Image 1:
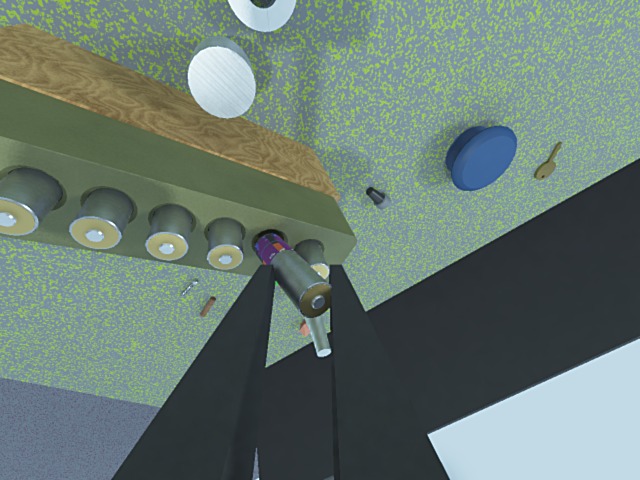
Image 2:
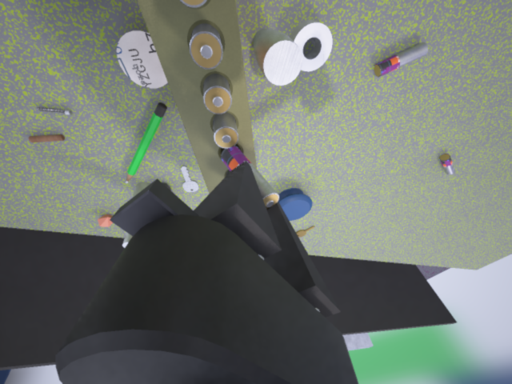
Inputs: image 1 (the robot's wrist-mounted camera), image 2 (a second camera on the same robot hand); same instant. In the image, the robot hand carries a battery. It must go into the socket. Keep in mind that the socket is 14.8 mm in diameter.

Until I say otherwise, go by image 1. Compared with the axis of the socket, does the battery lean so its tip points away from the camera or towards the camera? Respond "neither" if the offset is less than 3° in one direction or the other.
Away

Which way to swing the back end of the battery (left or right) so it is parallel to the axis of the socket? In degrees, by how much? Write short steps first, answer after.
Tip at (268,247)
50 mm back along its center line: (317,301)
If it were straight, that would be at (285,338)
The difference has a component of 36.9 px right
At about 2.85 px/mm, that's 36.9 / 2.85 = 12.9 mm
Its back end leans asin(12.9 / 50) = 15° that way, so its tip points left
Answer: Left, 15°

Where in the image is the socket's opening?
(269,243)

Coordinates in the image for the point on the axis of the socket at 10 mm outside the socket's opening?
(272,256)

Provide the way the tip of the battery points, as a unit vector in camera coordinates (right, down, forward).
[-0.48, -0.35, 0.80]

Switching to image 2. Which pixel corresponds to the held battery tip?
(230,154)

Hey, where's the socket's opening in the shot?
(230,152)

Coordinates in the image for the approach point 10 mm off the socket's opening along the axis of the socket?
(232,161)

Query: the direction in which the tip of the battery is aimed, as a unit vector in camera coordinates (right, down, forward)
[-0.51, -0.65, 0.56]

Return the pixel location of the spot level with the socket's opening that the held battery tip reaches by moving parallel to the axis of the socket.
(229,152)

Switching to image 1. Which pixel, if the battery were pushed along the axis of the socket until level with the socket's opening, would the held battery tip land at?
(268,243)

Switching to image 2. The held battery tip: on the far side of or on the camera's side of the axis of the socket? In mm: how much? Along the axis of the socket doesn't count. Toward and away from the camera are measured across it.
Camera's side, 0.6 mm
